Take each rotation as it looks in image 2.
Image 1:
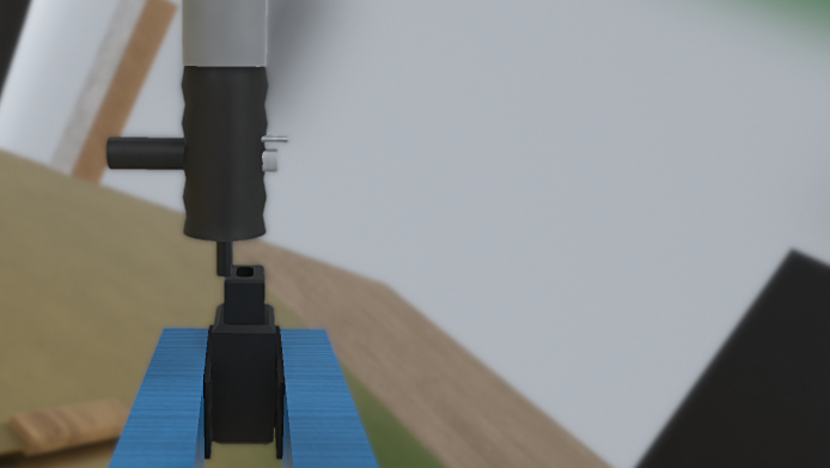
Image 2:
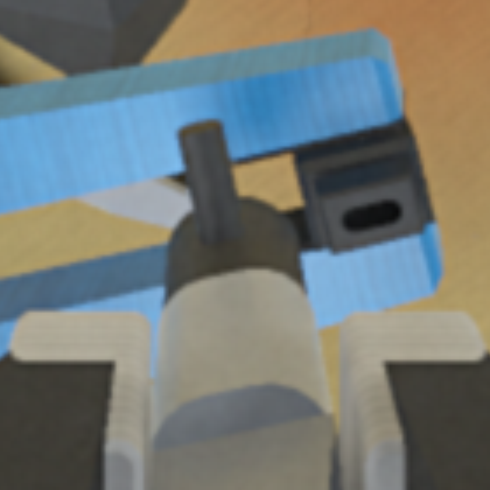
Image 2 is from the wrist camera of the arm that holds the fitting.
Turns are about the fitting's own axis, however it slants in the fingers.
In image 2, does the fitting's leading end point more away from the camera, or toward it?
away

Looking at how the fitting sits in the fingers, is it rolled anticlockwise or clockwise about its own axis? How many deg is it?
anticlockwise, 12°

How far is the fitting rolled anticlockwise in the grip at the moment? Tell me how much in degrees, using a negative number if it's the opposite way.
12
